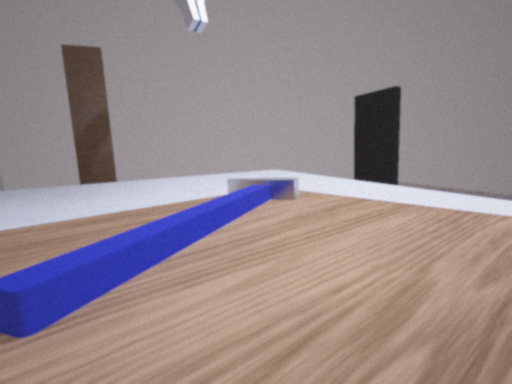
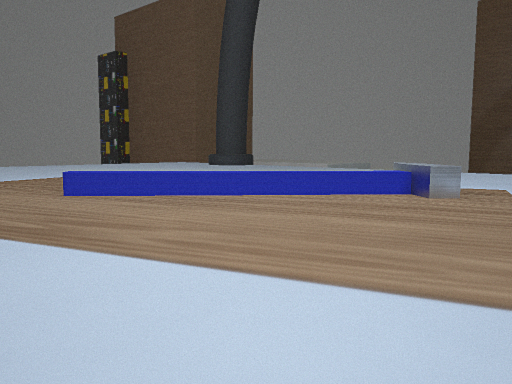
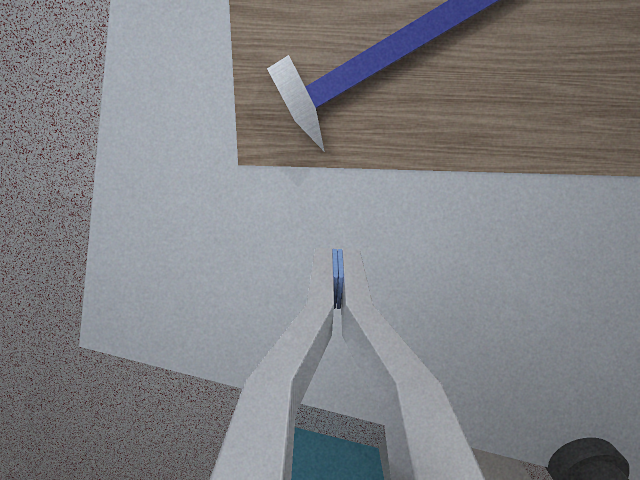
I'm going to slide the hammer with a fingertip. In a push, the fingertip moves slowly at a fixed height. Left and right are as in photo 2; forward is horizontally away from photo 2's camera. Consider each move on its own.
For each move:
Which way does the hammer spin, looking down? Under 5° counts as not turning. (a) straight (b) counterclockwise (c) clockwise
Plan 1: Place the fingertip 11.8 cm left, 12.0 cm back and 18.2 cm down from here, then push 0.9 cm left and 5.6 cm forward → c
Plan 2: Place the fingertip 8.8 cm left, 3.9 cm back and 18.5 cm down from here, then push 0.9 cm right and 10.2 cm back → b
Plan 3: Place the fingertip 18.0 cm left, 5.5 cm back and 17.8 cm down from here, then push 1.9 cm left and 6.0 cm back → b
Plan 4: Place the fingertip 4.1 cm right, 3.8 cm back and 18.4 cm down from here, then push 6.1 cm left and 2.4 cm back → b
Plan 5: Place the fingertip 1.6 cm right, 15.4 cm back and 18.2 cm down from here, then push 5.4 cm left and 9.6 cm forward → b
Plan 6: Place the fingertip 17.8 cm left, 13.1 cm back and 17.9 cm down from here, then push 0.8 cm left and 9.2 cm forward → c
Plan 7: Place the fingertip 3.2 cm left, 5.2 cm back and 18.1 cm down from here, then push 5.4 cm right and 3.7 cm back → c
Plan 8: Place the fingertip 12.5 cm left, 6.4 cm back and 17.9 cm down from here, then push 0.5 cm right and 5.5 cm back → b
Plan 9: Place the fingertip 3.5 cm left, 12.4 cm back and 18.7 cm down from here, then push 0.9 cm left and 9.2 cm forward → c
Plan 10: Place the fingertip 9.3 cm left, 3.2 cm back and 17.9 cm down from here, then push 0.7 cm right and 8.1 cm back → b
